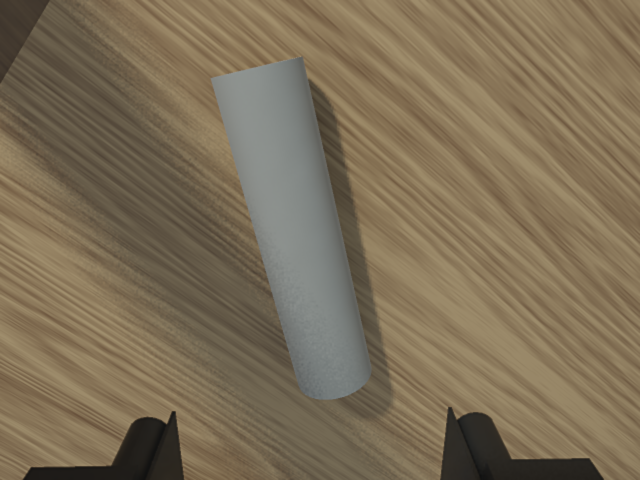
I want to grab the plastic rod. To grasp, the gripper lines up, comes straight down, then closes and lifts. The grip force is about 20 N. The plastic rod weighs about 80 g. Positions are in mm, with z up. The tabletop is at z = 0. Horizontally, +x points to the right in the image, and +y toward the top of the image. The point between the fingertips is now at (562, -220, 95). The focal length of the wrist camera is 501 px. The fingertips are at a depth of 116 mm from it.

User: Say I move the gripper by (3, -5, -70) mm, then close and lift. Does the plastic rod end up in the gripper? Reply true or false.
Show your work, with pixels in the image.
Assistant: Open fingertips: (235, 320) and (401, 318)
Their height above the table: 25 mm
Way in: clear.
The fingers overlap it by 5 mm from their tips.
They meet a corner or a slope.
That's too steep for friction to hold.
Answer: false

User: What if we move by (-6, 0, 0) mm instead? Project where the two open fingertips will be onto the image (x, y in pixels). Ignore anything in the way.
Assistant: (156, 451) and (419, 447)

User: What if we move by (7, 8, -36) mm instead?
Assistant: (231, 337) and (437, 334)

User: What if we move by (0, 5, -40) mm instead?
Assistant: (211, 340) and (411, 338)
